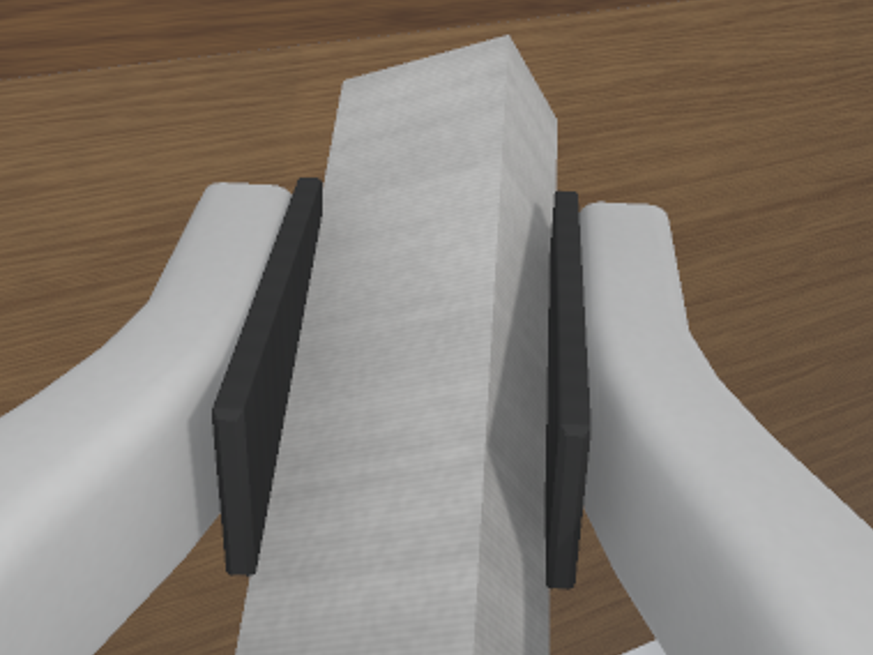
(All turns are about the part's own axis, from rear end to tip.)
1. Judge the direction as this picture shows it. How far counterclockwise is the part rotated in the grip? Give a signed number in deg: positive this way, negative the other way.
+25
